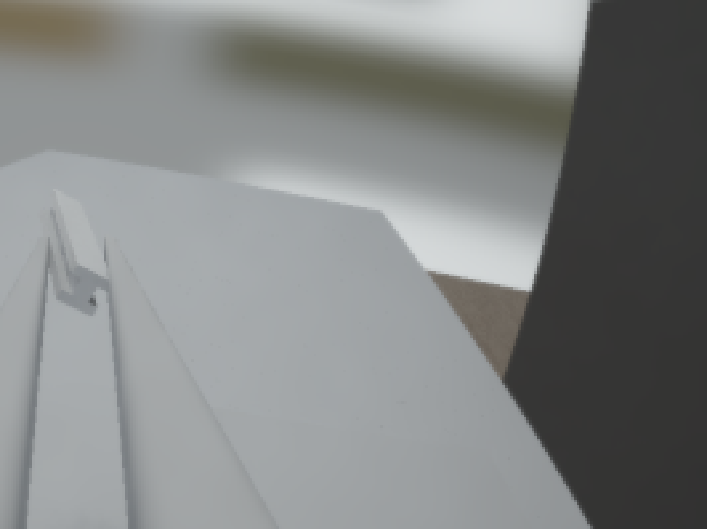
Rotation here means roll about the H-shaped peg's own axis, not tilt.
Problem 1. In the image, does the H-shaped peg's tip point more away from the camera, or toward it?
away
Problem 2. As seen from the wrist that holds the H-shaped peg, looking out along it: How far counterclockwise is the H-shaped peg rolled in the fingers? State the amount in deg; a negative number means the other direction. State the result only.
-31
